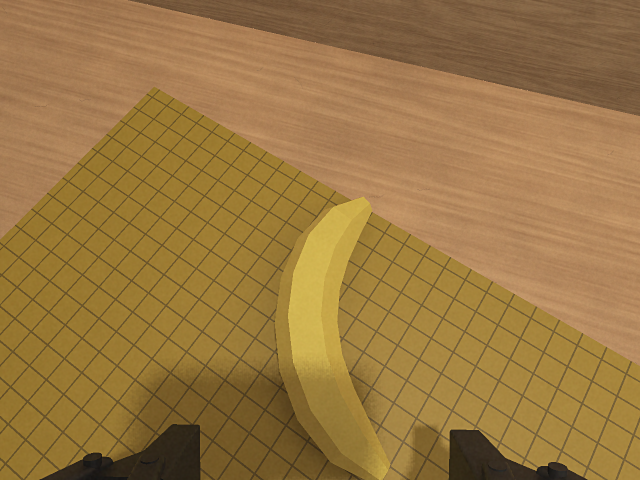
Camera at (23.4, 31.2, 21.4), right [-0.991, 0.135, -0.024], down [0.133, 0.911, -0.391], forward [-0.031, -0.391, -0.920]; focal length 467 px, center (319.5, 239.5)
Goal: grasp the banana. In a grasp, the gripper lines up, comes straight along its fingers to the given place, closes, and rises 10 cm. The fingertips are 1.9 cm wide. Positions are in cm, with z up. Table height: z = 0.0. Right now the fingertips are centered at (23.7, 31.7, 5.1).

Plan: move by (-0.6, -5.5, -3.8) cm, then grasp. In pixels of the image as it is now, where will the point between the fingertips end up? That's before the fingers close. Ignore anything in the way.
(321, 315)

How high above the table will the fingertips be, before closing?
1.3 cm

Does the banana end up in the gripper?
Yes

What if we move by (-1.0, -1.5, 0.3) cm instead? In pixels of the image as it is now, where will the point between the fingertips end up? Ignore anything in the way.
(348, 402)

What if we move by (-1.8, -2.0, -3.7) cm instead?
(363, 394)

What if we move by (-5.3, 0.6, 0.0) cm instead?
(494, 453)

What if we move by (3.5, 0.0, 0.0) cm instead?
(212, 473)

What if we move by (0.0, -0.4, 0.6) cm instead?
(321, 444)

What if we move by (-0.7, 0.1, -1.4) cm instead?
(346, 455)

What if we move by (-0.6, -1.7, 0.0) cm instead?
(336, 399)
